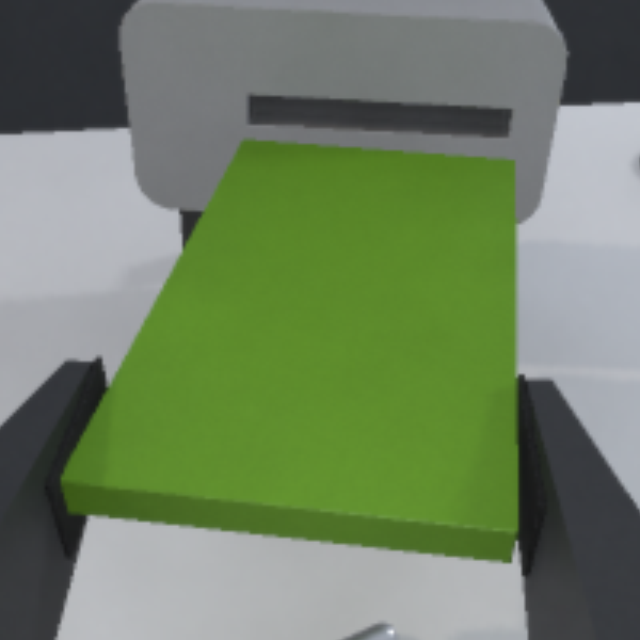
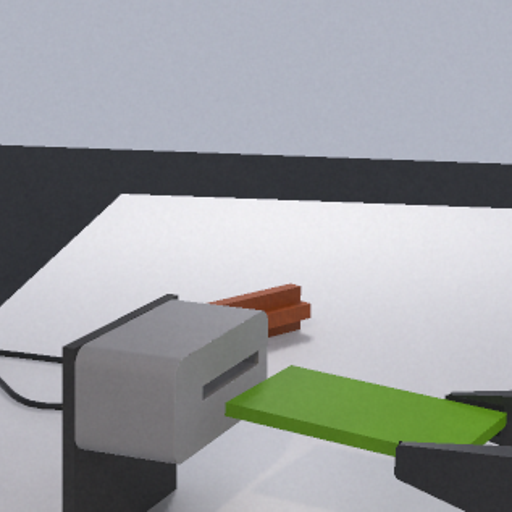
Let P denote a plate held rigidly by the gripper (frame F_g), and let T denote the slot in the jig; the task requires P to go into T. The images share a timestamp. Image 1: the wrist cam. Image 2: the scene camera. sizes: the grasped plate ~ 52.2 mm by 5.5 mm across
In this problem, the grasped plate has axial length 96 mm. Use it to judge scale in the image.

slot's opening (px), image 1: (379, 117)
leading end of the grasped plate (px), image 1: (377, 162)
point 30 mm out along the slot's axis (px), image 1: (377, 177)
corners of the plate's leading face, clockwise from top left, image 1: (243, 138), (515, 159), (511, 186), (244, 165)
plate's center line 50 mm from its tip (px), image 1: (340, 304)
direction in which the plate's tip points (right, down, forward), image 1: [0.13, -0.66, 0.74]
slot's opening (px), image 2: (232, 374)
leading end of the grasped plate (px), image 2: (258, 389)
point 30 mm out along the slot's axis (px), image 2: (301, 384)
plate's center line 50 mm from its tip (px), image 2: (371, 415)
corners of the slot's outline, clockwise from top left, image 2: (203, 386), (259, 350), (259, 363), (203, 401)
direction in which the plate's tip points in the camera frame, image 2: [-0.91, -0.14, 0.39]
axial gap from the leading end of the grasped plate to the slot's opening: 11.7 mm
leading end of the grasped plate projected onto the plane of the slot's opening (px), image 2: (232, 385)
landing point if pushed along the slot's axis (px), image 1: (377, 140)
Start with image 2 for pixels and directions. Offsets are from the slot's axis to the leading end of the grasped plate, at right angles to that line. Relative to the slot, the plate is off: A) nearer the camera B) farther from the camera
B
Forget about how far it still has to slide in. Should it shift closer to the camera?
Yes
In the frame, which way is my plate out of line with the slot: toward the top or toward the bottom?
bottom
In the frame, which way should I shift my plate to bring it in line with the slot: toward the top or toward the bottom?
top
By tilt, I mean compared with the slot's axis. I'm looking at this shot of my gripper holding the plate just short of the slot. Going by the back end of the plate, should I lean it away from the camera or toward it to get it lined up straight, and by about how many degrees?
Away from the camera, 4.4°
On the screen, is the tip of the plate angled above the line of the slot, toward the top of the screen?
Yes
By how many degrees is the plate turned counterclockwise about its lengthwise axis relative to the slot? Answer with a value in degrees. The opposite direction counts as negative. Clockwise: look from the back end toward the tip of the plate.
1.0
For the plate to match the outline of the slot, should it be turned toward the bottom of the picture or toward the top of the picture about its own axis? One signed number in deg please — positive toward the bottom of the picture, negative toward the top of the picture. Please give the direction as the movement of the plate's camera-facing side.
-1.0
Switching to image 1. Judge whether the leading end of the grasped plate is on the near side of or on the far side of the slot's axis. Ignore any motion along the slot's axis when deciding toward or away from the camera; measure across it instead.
far side
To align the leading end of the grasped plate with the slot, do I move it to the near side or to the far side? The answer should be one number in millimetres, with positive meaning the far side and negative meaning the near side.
-4.6
